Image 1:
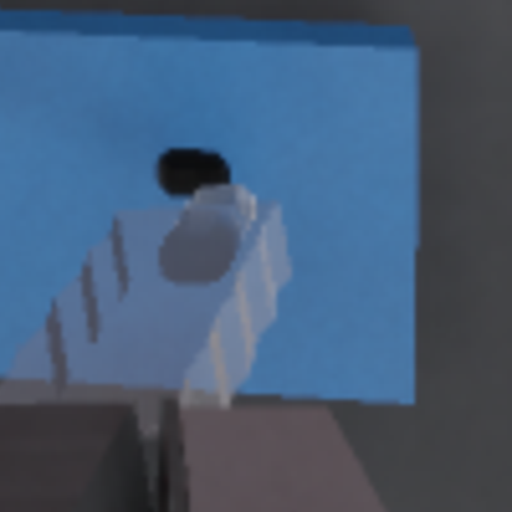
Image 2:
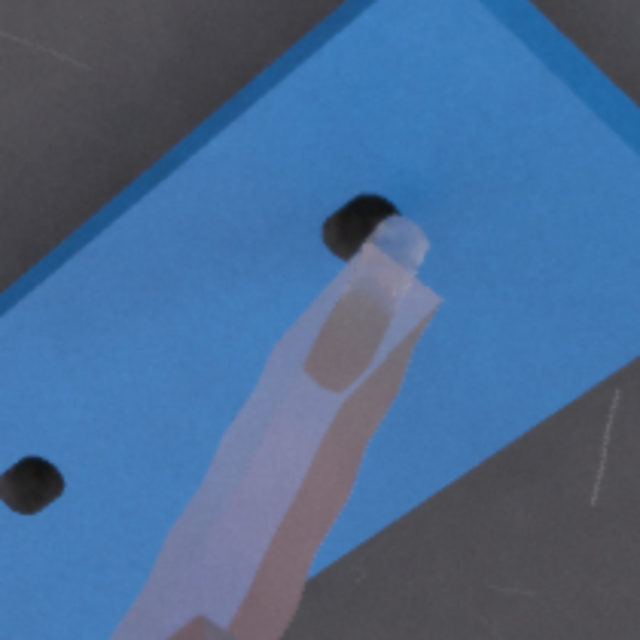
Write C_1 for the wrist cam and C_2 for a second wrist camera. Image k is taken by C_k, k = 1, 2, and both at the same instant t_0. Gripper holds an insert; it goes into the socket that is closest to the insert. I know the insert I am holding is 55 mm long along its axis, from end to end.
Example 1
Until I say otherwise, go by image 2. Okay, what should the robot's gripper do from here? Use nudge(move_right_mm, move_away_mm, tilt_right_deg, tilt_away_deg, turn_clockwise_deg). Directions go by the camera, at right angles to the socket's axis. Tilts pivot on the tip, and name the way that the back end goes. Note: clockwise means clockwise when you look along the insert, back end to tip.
nudge(-2.2, 1.5, 9, -9, 12)

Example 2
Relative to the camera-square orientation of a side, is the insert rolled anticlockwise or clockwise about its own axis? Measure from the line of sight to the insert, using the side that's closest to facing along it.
clockwise
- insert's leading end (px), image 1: [224, 205]
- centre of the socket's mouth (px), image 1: [192, 173]
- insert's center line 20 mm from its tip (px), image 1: [153, 329]
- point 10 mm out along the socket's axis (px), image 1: [189, 237]
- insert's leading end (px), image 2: [396, 244]
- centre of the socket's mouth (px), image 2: [362, 228]
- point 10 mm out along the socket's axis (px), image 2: [329, 333]
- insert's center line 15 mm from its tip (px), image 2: [298, 432]
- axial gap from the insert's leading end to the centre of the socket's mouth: 2 mm
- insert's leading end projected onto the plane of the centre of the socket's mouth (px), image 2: [402, 221]
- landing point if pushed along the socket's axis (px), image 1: [224, 191]
